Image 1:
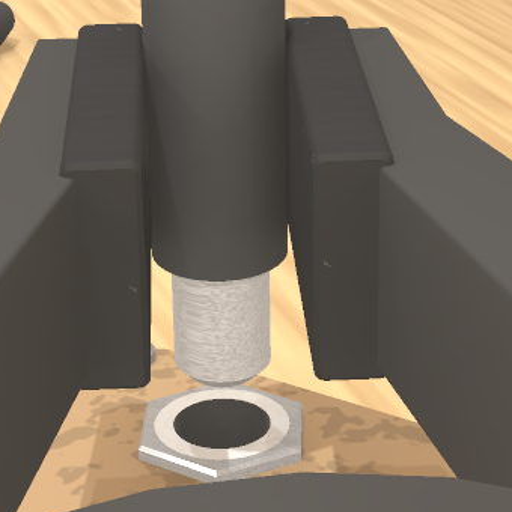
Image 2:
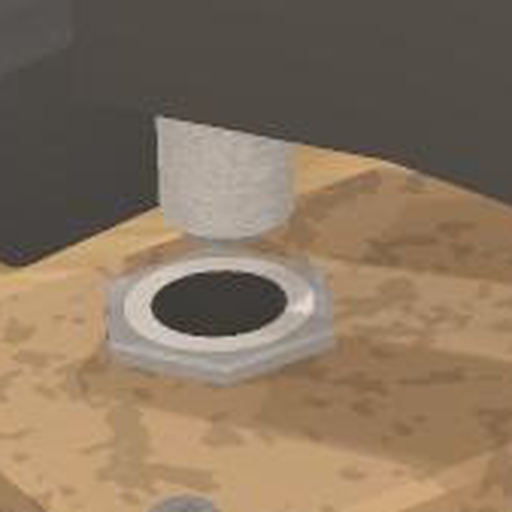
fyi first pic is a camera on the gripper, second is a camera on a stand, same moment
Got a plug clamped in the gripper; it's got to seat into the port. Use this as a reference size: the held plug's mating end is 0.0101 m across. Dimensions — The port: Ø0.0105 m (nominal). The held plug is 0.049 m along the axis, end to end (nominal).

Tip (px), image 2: (227, 223)
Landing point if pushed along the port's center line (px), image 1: (224, 428)
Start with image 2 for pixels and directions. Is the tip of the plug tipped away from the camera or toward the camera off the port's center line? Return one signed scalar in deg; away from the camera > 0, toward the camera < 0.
0
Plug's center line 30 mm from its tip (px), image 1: (215, 104)
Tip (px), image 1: (223, 370)
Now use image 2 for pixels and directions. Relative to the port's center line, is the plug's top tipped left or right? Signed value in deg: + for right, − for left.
1
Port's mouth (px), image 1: (222, 423)
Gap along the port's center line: 7.0 mm
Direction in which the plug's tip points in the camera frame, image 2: [0.05, 0.88, 0.47]
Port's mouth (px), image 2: (218, 303)
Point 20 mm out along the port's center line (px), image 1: (217, 253)
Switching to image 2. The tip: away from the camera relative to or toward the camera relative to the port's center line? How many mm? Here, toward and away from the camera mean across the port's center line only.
Toward, 0.2 mm
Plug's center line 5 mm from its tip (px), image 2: (225, 164)
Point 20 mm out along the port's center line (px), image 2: (205, 68)
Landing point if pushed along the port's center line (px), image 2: (232, 304)
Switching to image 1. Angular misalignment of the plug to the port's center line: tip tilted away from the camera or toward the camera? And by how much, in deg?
Away, 1 degree
